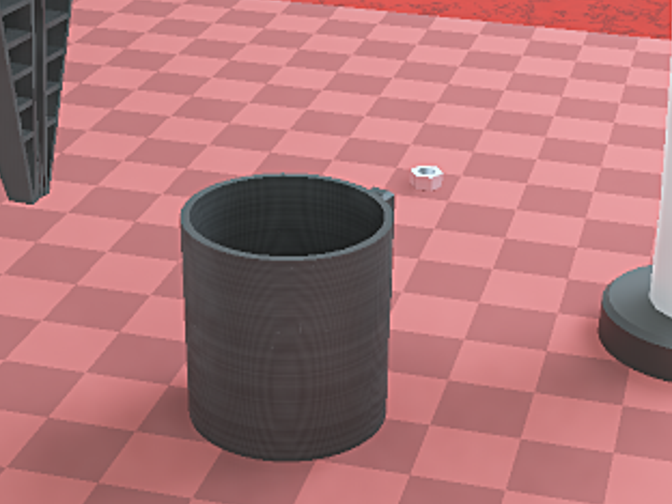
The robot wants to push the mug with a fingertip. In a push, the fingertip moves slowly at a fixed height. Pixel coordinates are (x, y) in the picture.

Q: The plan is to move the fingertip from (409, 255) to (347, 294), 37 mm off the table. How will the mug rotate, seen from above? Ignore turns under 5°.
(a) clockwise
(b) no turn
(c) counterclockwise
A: b
